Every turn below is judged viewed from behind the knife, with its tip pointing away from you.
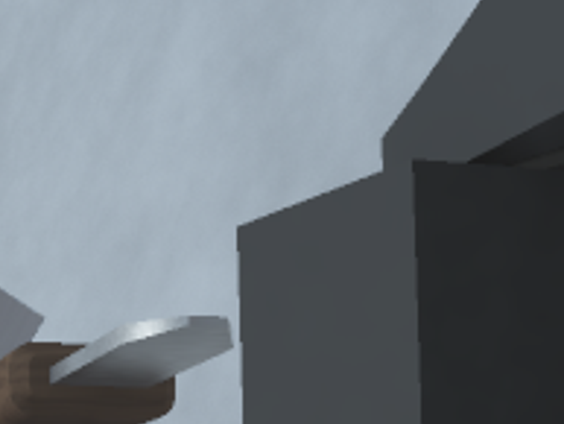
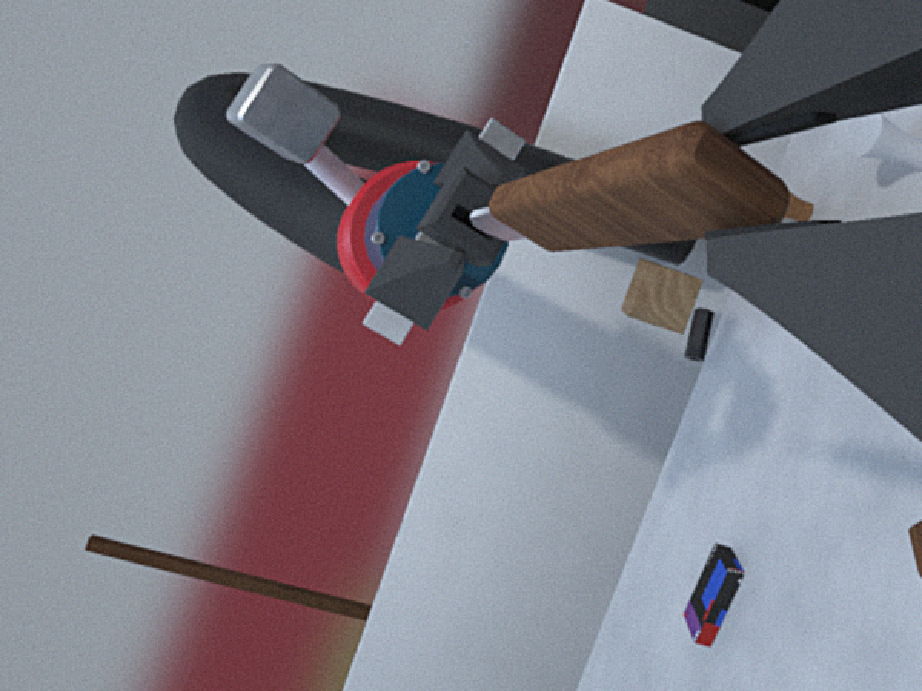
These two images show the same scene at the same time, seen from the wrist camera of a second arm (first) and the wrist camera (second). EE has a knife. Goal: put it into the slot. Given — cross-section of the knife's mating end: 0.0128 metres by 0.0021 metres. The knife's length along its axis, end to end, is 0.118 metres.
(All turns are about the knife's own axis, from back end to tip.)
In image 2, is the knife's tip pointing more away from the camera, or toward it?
Away

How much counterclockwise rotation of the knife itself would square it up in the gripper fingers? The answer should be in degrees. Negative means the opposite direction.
+31
